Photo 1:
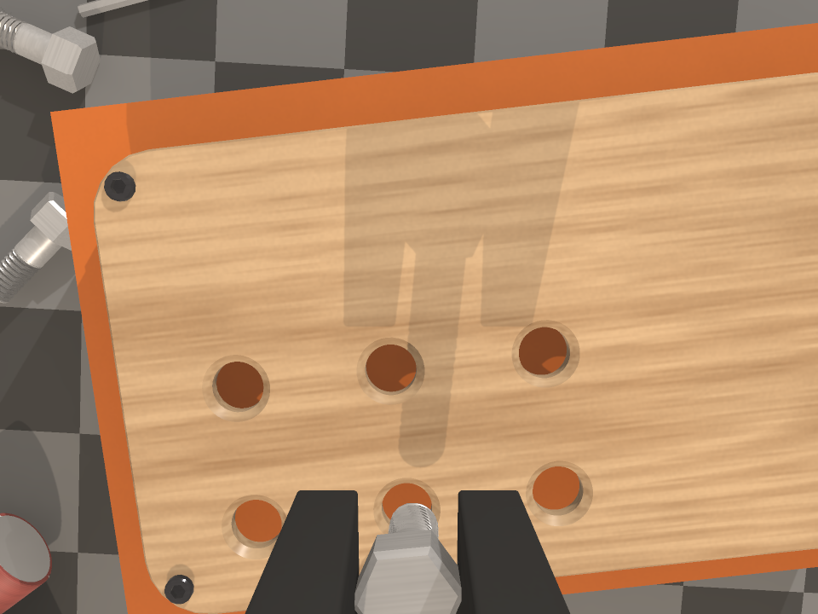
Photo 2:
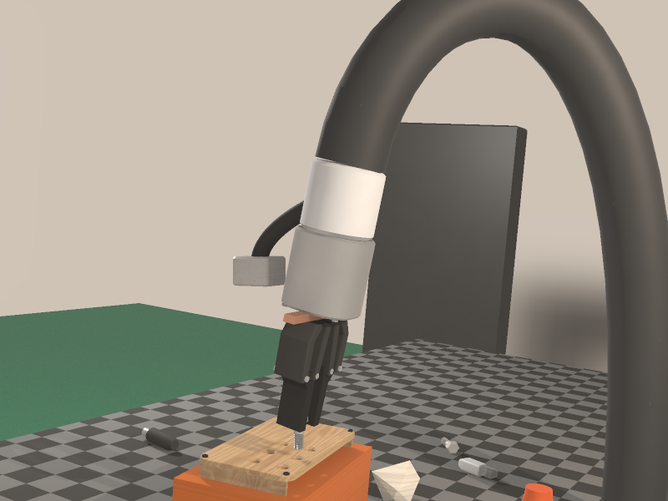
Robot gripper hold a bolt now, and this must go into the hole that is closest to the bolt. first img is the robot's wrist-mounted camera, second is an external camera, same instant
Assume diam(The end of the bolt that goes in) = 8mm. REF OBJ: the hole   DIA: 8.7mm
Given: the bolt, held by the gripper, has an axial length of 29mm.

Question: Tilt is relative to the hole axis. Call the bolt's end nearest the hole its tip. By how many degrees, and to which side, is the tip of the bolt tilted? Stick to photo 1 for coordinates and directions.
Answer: 2° to the right
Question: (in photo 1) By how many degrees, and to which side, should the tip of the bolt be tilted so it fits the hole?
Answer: 2° to the left
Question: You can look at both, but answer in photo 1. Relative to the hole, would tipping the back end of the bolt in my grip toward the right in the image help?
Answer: Yes
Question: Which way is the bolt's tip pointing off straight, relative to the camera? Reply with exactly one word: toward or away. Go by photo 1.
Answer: away
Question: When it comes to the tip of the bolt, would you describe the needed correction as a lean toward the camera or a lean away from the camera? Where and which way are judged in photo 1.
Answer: Toward
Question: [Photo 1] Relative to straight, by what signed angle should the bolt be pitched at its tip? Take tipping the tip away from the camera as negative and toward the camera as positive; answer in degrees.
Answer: +3°
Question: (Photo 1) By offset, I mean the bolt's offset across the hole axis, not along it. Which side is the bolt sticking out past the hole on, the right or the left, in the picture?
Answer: right
